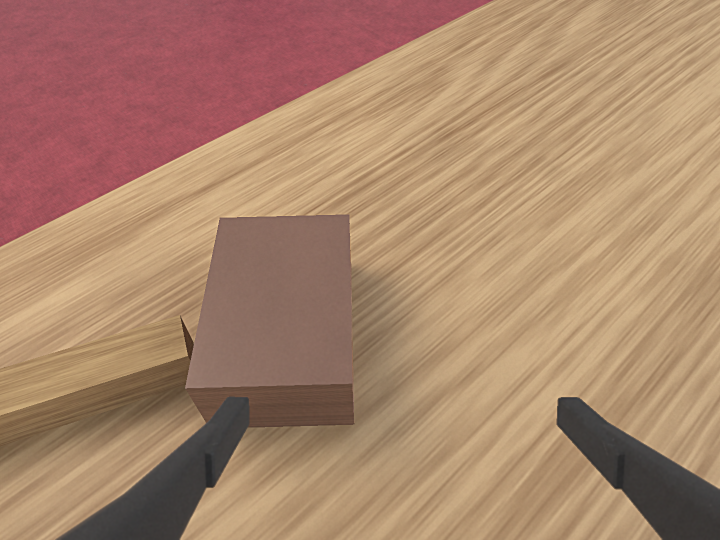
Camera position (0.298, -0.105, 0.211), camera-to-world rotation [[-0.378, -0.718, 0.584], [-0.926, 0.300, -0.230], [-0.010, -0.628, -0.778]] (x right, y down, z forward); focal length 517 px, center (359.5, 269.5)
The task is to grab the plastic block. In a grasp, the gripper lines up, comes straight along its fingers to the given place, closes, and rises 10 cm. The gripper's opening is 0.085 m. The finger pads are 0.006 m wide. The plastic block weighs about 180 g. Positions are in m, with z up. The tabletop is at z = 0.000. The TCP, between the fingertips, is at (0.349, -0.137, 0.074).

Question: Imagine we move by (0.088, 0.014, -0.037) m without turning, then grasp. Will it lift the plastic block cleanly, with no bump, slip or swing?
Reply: Yes.

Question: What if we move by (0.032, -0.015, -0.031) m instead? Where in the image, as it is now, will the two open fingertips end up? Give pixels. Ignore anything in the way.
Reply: (281, 355) and (514, 356)

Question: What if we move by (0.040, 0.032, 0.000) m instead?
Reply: (115, 336) and (390, 336)
